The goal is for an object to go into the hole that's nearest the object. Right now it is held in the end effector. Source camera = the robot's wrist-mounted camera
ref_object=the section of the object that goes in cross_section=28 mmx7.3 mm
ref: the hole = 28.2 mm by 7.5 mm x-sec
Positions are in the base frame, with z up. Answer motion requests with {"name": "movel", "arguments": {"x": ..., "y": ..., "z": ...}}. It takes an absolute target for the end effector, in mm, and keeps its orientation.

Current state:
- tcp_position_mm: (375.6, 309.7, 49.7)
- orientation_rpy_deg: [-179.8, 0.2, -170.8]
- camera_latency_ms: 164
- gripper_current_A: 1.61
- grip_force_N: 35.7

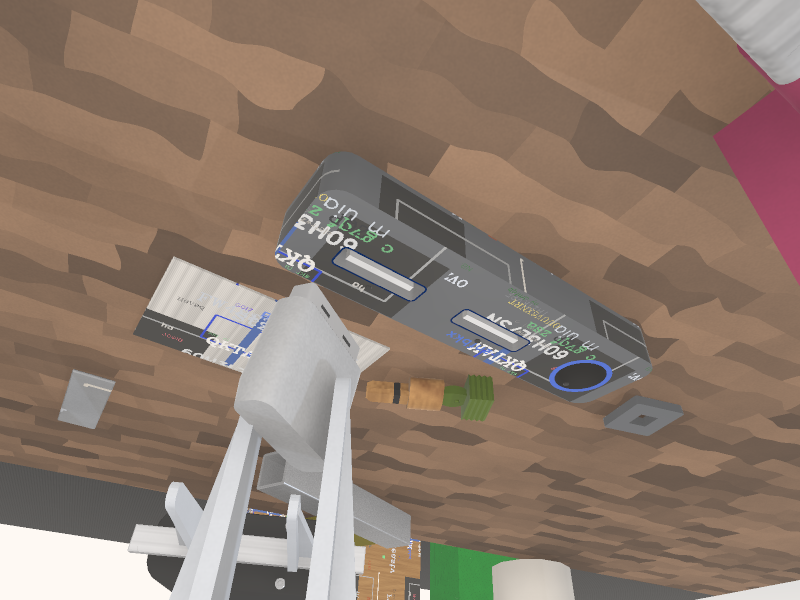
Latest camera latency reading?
164 ms
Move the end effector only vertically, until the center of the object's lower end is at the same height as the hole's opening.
{"name": "movel", "arguments": {"x": 375.6, "y": 309.7, "z": 36.4}}
